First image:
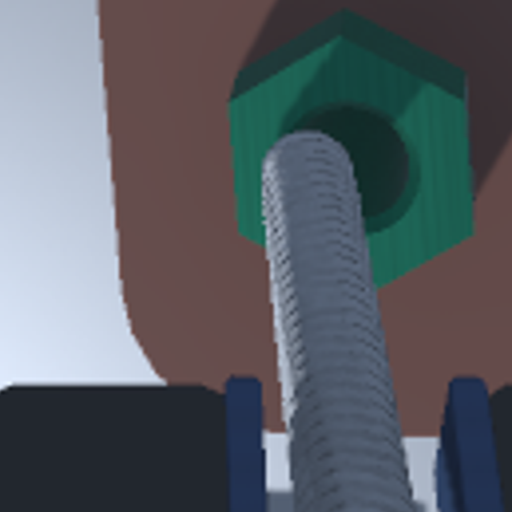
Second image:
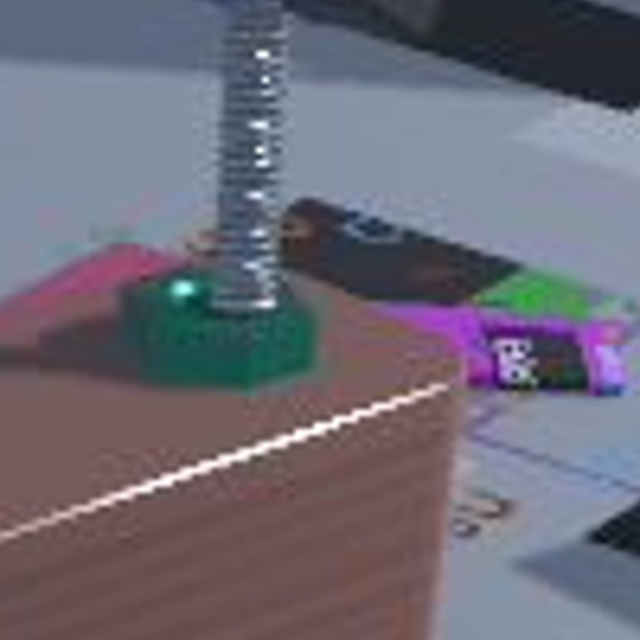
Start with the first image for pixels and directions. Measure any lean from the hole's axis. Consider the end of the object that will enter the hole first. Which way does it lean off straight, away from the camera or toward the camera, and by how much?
Toward the camera, 4°

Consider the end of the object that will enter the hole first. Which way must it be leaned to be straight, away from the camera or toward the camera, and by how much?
Away from the camera, 4°

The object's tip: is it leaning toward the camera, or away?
toward

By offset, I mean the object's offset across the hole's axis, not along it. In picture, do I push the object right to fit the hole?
Yes

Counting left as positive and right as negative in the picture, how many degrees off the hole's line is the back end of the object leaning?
-10°

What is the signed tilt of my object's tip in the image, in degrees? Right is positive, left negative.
-10°

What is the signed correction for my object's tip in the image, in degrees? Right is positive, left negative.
10°
